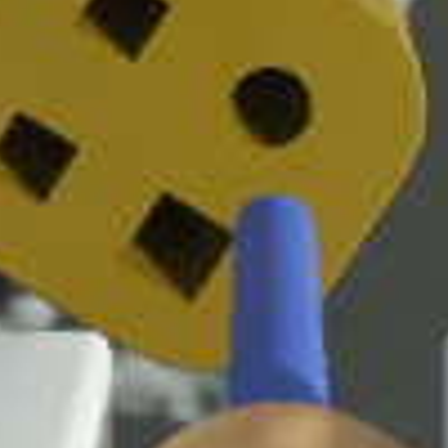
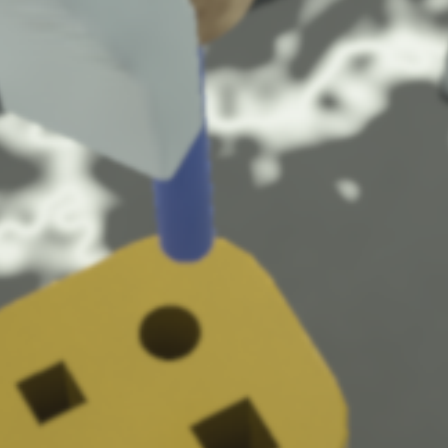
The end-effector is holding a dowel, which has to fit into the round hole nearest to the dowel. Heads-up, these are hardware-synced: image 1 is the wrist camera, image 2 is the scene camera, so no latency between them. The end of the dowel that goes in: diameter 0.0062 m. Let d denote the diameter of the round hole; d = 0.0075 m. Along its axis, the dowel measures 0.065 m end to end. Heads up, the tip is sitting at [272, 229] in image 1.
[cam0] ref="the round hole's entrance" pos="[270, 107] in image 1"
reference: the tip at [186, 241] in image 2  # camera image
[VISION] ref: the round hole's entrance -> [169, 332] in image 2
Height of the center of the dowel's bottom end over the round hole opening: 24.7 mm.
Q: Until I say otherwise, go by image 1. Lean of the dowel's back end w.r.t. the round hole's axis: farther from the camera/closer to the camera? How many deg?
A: 0 deg
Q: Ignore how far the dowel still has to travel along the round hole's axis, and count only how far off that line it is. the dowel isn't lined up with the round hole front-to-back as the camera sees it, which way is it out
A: back, away from the camera
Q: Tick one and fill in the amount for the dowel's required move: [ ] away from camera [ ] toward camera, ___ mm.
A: Toward camera, 3 mm
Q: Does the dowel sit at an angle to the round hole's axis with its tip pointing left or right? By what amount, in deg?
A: 0 deg
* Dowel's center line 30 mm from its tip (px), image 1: [276, 383]
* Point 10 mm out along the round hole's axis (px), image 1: [271, 137]
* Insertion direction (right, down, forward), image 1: [-0.01, -0.18, 0.98]
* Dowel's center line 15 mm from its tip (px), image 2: [181, 173]
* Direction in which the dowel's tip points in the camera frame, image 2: [-0.01, 0.46, 0.89]
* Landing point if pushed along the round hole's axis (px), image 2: [194, 344]
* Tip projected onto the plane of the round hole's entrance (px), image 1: [270, 142]
